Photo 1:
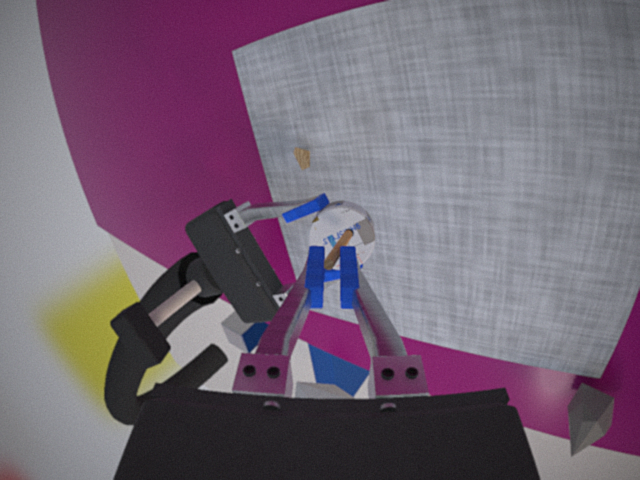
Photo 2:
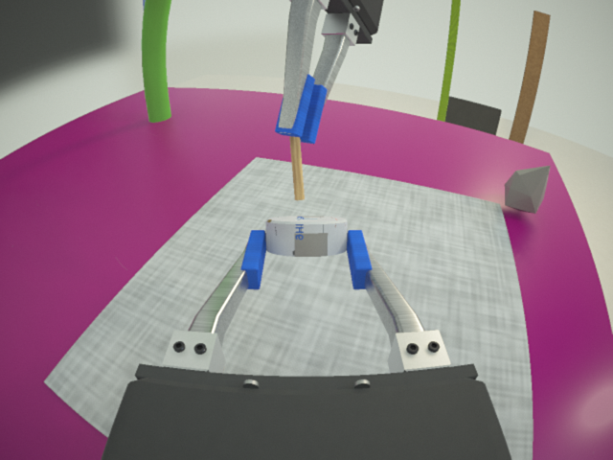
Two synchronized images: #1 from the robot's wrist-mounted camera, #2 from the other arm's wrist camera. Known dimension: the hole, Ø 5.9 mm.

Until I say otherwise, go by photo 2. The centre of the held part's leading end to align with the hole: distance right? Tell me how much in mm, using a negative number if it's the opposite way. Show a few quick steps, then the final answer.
Tip at [299, 199], hole at [303, 217]
Gap along the axis ≈ 10.2 mm
Pushed straight in, it lands at [299, 217]
Its miss has a component of 3.7 px left
Scale that way ≈ 1.75 px/mm
Offset = 3.7 / 1.75 = 2.1 mm
=> 2.1
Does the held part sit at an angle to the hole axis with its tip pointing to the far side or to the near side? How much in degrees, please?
Far side, 7 degrees
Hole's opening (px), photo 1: [349, 233]
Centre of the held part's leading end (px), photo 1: [348, 234]
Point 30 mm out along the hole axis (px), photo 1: [346, 249]
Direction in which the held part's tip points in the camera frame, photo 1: [0.27, -0.31, 0.91]
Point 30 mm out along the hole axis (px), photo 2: [303, 164]
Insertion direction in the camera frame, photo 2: [0.00, 0.99, 0.11]
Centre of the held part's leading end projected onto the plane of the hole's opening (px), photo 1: [348, 229]
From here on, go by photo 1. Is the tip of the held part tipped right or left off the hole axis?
Right
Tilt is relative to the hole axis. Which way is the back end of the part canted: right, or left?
It's canted left.
